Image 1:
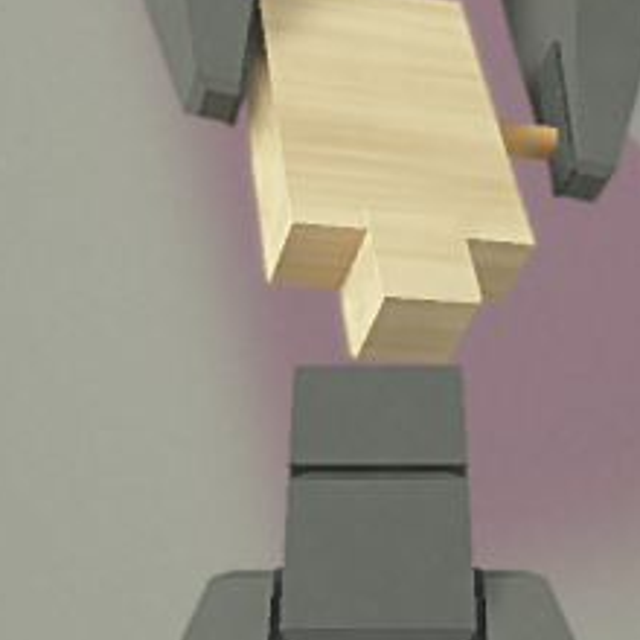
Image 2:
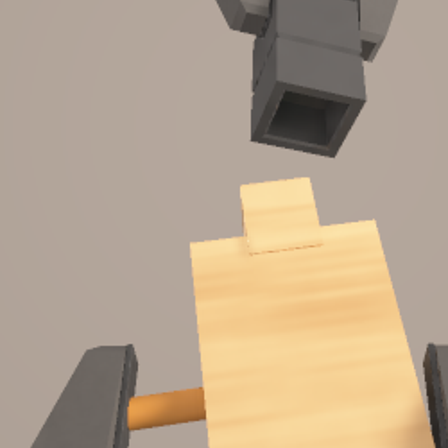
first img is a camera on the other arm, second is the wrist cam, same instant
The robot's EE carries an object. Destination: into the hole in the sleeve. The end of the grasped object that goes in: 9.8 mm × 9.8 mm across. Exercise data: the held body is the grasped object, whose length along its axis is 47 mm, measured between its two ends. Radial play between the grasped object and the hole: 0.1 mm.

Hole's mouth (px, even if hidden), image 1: (378, 412)
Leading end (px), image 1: (416, 330)
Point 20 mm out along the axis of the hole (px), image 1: (378, 236)
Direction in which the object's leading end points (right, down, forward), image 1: [0.15, 0.70, -0.69]
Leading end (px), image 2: (274, 200)
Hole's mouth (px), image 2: (307, 121)
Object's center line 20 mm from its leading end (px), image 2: (296, 325)
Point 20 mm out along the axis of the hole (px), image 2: (310, 230)
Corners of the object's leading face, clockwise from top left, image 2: (241, 185), (307, 177), (305, 214), (243, 222)
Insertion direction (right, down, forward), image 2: [-0.01, -0.74, 0.67]
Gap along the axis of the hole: 12.3 mm
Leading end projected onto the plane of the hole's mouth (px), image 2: (274, 136)
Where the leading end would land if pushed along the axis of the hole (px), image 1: (419, 442)

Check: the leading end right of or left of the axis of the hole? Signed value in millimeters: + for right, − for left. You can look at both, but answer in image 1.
3.6

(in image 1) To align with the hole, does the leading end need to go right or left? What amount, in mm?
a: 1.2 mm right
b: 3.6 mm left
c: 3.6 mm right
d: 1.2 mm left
b

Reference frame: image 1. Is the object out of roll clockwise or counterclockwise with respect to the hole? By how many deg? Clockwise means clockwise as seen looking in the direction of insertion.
17° counterclockwise

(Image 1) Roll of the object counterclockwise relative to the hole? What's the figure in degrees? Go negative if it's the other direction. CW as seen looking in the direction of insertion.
17

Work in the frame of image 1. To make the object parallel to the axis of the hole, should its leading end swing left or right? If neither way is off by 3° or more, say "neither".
Left

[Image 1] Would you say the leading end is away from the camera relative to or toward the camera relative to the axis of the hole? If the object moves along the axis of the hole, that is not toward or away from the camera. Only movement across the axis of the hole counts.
Away

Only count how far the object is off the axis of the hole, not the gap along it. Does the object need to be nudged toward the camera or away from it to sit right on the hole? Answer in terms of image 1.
Toward it
